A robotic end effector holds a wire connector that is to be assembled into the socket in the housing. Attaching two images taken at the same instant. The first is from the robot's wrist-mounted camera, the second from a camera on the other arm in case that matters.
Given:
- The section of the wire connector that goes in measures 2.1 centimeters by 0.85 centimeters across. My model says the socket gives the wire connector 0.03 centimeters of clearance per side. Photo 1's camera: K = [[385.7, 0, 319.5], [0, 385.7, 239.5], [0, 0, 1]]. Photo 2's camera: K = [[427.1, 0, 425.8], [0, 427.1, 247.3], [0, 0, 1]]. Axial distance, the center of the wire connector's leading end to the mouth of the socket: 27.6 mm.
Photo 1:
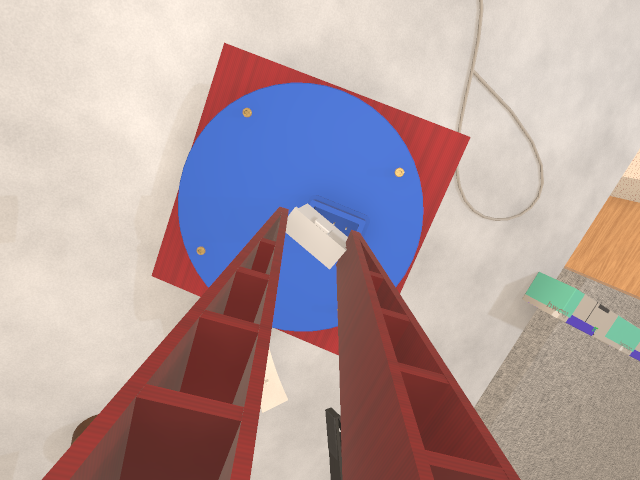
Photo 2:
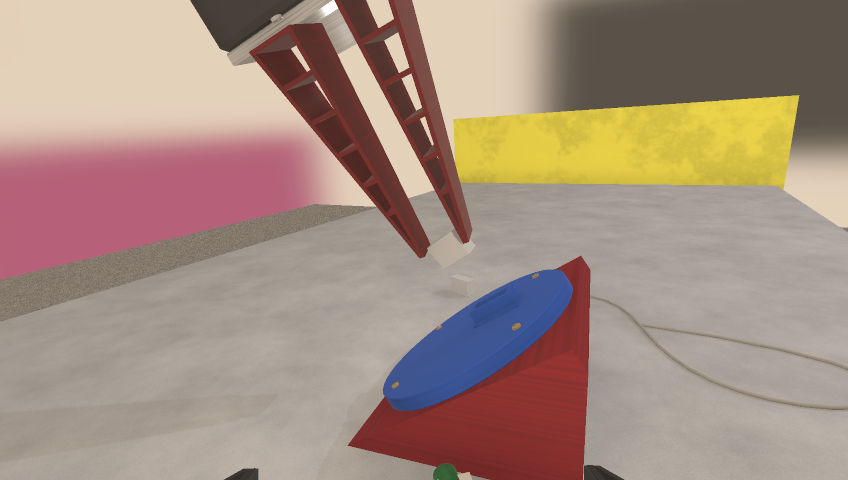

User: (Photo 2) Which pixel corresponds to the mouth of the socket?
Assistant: (490, 298)
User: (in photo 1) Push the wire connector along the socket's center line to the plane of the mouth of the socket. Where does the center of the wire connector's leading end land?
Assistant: (329, 221)
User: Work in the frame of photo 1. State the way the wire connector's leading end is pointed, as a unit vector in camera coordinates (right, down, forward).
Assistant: [0.23, -0.22, 0.95]
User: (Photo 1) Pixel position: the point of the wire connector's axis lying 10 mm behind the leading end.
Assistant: (316, 235)
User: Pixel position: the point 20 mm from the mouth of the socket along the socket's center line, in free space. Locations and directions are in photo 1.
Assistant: (328, 230)
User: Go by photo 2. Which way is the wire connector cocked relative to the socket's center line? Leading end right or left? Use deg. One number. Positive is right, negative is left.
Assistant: 6
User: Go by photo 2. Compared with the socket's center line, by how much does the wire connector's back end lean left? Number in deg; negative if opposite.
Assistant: 6
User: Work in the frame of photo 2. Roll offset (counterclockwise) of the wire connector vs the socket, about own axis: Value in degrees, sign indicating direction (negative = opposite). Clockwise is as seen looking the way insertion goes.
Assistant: -18
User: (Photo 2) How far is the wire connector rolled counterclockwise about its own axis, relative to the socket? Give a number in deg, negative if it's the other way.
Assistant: -18
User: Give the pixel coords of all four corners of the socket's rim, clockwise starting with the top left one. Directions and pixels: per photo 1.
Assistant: (314, 206), (359, 224), (351, 242), (307, 224)
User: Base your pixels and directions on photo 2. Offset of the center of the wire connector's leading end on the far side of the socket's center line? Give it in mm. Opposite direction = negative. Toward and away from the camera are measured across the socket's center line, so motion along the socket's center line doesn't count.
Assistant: 1.2
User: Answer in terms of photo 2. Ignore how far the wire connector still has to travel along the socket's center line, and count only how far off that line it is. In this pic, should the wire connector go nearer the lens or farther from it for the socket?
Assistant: Nearer
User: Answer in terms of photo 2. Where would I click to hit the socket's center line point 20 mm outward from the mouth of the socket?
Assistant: (470, 268)
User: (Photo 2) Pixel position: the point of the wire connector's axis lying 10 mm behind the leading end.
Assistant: (448, 244)
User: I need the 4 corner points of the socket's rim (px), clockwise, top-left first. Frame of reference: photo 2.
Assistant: (476, 304), (508, 286), (505, 292), (472, 310)
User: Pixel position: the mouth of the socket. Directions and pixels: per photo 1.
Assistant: (333, 224)
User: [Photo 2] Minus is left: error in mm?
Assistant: -1.6 mm
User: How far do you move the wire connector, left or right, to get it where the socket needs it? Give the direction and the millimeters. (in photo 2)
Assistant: 1.6 mm right
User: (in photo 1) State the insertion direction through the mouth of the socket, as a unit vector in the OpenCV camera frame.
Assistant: [0.12, -0.15, 0.98]
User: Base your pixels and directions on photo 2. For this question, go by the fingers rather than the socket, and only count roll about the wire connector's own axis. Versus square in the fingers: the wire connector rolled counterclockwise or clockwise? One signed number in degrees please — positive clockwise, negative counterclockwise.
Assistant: 18
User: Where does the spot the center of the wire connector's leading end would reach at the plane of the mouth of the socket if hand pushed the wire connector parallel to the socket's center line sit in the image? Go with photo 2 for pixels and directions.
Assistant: (487, 299)
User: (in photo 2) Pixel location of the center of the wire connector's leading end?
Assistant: (459, 257)
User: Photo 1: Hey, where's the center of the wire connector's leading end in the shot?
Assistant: (322, 229)
